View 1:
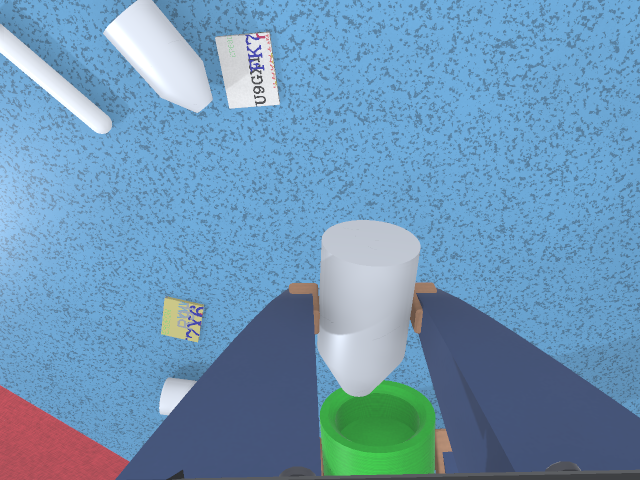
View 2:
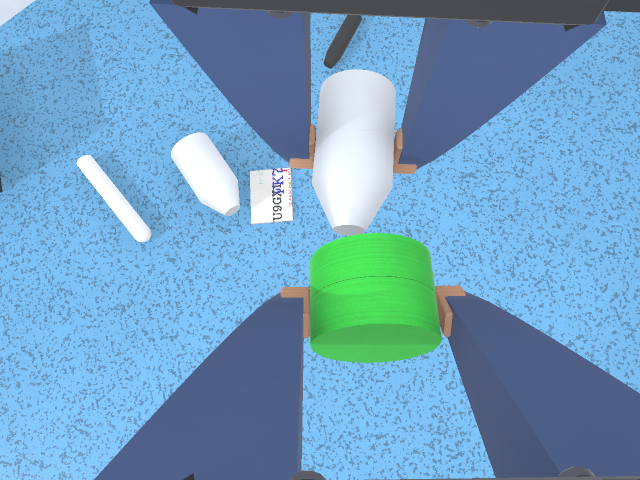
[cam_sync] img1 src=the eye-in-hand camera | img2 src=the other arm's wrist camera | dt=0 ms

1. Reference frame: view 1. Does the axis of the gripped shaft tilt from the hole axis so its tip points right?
No
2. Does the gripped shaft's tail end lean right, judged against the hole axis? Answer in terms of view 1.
Yes
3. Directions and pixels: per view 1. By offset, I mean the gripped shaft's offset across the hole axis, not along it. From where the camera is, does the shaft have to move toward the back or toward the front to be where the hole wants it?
back
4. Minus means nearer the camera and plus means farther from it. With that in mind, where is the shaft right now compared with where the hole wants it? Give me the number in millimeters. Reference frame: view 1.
-1.0 mm
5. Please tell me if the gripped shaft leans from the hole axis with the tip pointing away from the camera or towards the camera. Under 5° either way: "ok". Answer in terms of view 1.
Away
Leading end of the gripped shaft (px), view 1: (357, 384)
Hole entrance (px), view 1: (376, 412)
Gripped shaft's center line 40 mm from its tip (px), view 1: (368, 266)
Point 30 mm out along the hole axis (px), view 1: (374, 321)
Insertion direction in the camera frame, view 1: [0.06, 0.95, 0.31]
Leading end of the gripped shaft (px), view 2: (348, 230)
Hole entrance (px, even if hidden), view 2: (369, 262)
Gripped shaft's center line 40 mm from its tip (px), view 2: (356, 112)
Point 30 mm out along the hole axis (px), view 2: (363, 176)
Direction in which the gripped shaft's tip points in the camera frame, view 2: [-0.08, 0.94, -0.32]
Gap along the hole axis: 10.3 mm
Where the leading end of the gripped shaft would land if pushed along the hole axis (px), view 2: (350, 262)
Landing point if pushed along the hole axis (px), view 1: (358, 414)
